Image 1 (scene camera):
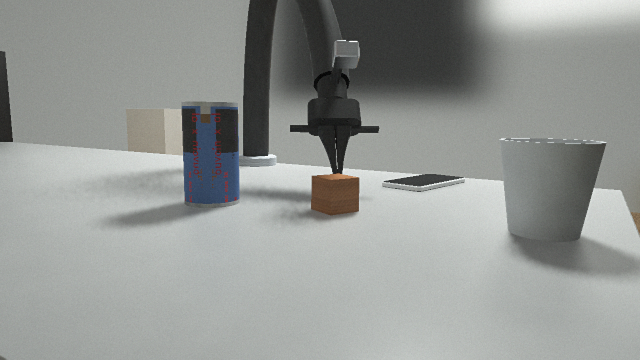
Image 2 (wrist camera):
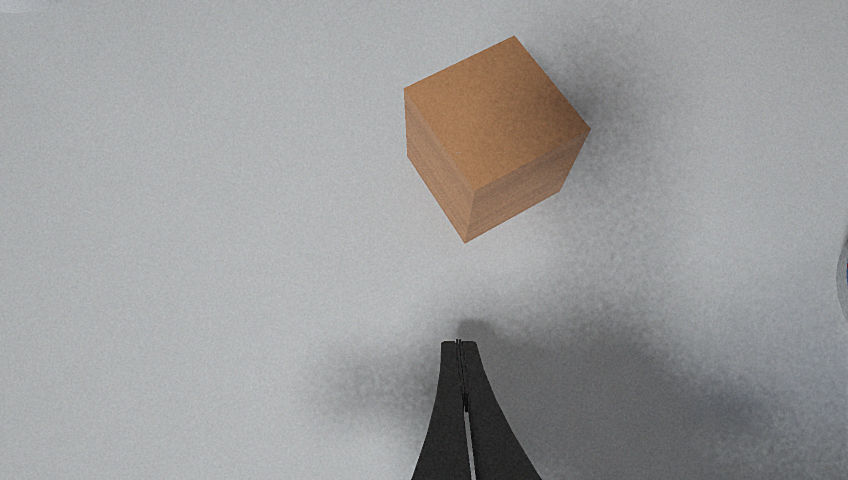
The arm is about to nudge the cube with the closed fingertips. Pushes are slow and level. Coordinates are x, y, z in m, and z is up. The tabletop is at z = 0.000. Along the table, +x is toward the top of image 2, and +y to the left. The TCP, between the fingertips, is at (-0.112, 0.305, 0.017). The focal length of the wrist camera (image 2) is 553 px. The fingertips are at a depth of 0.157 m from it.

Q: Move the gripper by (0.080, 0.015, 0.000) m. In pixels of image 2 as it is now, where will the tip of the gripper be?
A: (407, 110)

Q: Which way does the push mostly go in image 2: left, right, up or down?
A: up

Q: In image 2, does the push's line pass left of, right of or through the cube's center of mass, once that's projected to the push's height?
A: Left of it

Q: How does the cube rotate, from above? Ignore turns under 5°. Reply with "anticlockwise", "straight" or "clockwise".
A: clockwise
